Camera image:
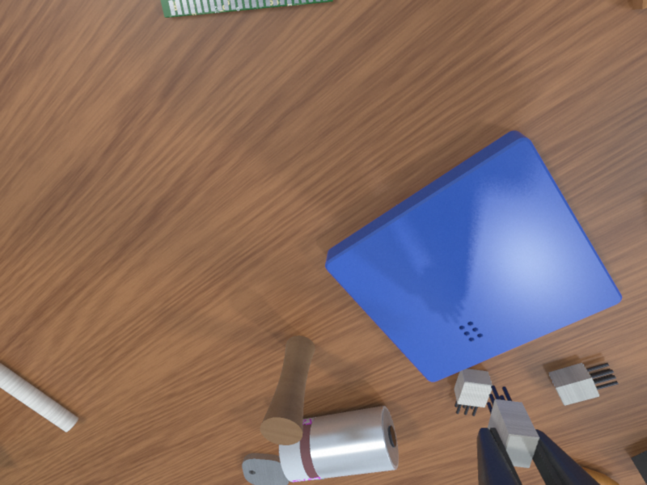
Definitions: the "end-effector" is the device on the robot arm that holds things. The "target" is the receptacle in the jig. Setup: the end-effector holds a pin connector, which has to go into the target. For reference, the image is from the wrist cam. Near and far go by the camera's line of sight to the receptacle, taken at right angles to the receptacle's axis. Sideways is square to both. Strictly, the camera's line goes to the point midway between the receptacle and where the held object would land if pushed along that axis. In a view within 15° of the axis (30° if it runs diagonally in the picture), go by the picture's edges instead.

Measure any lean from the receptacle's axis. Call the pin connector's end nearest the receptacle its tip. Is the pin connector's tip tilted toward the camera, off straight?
No.
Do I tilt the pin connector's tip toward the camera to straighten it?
Yes.
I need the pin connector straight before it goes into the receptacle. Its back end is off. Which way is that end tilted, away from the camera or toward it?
Toward the camera.
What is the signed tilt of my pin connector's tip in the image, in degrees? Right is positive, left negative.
-3°
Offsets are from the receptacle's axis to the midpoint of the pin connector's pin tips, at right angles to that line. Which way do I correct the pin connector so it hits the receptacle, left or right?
left
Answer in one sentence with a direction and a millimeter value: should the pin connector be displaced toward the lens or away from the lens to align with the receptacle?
It should be displaced 7.3 mm toward the lens.
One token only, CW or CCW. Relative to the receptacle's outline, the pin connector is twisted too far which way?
CW
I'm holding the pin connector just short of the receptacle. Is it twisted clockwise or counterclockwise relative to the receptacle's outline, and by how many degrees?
Clockwise, 41 degrees.
